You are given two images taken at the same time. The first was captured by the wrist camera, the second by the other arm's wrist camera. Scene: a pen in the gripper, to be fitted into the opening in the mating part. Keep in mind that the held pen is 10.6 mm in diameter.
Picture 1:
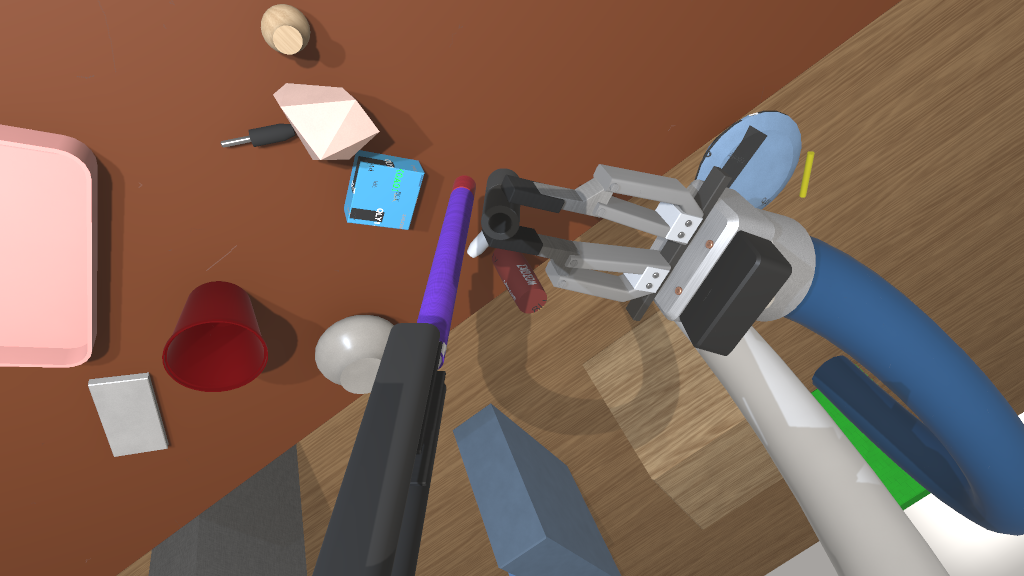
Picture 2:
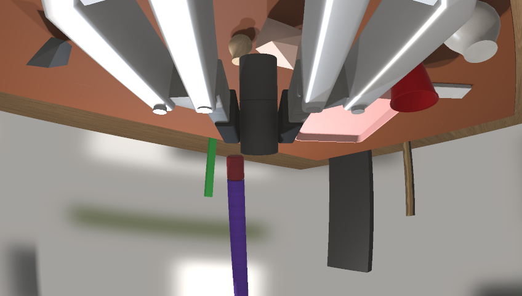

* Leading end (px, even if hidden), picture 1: (465, 185)
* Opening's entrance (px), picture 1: (500, 223)
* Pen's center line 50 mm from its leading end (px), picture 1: (453, 236)
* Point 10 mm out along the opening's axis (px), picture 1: (499, 233)
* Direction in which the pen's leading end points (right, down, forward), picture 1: [0.03, -0.55, 0.84]
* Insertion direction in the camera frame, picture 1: [0.03, -0.55, 0.84]
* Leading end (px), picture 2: (235, 155)
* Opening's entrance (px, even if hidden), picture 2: (259, 152)
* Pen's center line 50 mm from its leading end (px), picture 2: (237, 231)
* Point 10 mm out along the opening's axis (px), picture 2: (259, 171)
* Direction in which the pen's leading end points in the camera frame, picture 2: [-0.01, -0.99, -0.11]
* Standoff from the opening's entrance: 4.9 mm
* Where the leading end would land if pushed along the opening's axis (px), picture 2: (234, 147)
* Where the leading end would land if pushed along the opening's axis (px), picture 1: (465, 181)
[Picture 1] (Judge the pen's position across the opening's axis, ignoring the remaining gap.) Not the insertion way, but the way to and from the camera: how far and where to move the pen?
19.5 mm farther from the camera
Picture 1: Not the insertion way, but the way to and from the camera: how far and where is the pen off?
19.5 mm too close to the camera
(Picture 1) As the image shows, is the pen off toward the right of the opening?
No
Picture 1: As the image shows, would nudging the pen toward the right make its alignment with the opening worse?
No
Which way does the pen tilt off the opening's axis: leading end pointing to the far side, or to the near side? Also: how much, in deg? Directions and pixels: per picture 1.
0.0°
